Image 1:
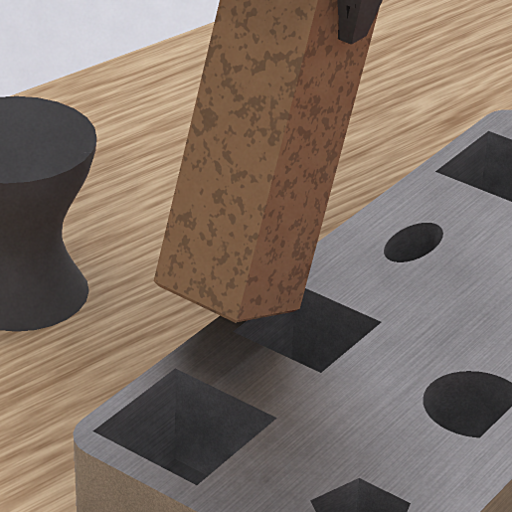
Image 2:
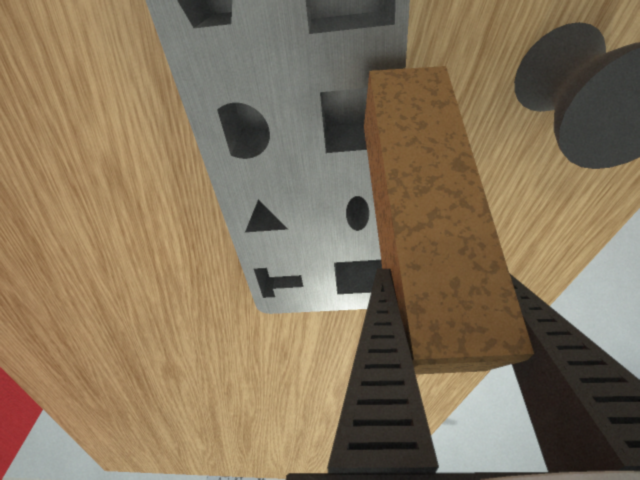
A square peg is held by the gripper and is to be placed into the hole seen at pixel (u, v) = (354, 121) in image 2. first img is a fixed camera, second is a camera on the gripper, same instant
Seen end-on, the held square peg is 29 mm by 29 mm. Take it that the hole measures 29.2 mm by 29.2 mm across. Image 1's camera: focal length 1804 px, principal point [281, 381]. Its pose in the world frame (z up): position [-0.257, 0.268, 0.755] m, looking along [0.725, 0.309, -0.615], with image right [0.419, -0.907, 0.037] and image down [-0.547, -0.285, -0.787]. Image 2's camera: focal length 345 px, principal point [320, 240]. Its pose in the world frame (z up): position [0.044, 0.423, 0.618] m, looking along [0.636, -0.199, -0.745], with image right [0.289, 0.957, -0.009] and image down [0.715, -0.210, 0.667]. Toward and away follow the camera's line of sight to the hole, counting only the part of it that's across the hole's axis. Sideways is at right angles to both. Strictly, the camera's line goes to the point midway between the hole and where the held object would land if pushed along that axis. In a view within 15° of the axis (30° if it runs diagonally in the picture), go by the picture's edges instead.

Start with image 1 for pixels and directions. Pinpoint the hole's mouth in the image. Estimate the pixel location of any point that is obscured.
[307, 326]
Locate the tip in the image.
[226, 299]
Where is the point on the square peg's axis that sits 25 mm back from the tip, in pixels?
[248, 212]
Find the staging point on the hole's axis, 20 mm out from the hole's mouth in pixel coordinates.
[311, 266]
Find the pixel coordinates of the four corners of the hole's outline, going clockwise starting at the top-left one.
[232, 331], [295, 283], [381, 322], [320, 373]
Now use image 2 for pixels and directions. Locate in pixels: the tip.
[400, 97]
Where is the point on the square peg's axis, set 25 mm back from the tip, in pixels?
[410, 143]
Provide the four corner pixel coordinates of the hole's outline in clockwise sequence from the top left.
[319, 92], [387, 85], [385, 148], [325, 153]
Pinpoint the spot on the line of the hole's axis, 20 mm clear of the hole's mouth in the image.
[357, 141]
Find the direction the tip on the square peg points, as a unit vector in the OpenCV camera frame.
[-0.04, -0.89, 0.45]
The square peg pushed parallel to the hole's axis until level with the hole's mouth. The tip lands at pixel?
[398, 91]
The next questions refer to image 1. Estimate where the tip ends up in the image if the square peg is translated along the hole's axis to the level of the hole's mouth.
[225, 320]
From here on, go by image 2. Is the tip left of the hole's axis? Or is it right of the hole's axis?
Right
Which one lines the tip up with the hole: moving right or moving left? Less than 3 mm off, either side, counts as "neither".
Left
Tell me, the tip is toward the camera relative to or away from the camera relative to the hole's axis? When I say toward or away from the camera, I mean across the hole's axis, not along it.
Toward
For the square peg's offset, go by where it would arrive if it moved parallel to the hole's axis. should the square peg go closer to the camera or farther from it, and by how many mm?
farther from the camera, 5.8 mm
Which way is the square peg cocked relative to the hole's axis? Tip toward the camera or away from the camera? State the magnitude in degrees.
Toward, 21°
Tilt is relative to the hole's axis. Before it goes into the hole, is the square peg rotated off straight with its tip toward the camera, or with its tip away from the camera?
It's rotated with its tip toward the camera.
